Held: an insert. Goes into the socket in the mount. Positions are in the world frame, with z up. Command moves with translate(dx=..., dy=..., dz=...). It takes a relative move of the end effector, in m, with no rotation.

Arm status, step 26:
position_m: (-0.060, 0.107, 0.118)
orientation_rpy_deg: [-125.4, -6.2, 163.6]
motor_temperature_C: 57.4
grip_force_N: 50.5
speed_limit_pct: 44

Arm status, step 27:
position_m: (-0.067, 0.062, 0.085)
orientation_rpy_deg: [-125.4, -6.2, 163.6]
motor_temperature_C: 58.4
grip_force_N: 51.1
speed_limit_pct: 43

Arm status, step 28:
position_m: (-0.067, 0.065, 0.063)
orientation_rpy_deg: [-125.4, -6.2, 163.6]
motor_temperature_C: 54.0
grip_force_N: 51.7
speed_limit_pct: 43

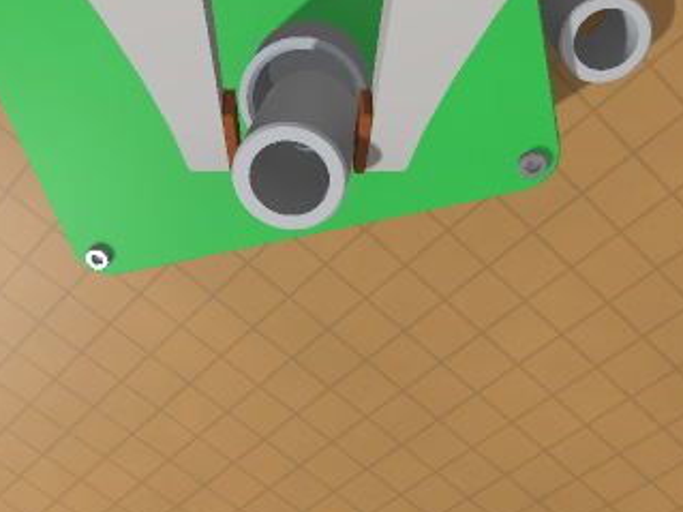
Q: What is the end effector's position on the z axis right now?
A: 0.063 m

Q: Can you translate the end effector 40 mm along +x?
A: translate(dx=0.040, dy=0.000, dz=0.000)
